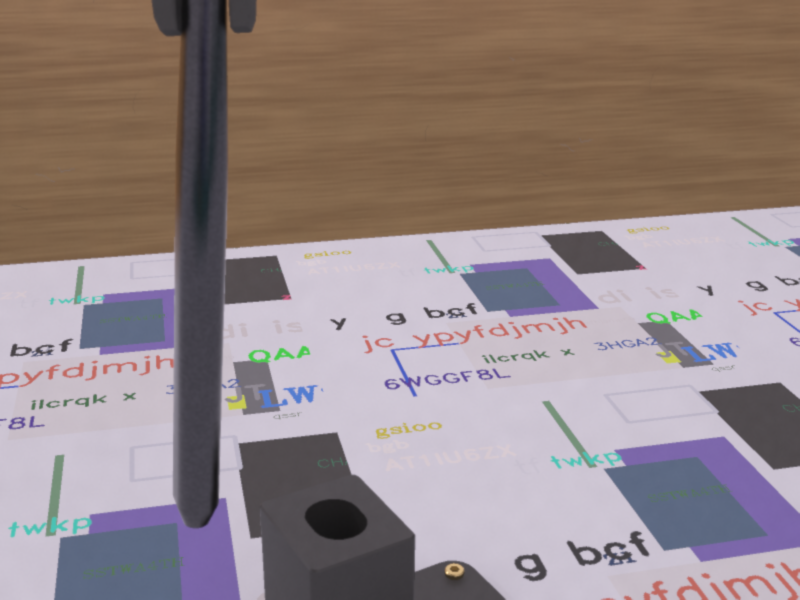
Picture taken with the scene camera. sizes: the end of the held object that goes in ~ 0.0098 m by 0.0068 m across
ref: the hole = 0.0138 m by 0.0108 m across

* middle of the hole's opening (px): (335, 518)
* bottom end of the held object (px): (195, 518)
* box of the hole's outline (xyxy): [304, 498, 367, 539]
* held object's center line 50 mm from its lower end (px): (200, 228)
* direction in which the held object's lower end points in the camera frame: [-0.09, 0.93, 0.37]
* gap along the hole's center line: 18.5 mm
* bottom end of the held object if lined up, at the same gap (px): (334, 436)
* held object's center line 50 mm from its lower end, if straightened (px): (170, 231)

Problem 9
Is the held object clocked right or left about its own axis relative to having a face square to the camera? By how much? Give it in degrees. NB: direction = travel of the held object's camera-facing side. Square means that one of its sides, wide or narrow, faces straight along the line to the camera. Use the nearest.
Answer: right, 12 degrees

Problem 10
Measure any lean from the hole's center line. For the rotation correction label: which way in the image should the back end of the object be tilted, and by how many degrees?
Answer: Left, 5°

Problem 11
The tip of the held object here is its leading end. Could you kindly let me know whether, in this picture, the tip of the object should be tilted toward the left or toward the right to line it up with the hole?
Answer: The tip should be tilted toward the right.

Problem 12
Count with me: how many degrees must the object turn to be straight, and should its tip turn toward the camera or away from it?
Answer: 2 degrees, away from the camera.

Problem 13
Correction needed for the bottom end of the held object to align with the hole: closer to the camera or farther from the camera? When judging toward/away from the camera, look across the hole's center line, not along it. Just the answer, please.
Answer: farther

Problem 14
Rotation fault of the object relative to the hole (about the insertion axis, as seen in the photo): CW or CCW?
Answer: CW

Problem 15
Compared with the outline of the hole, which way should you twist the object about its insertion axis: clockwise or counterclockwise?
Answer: Twist it counterclockwise.
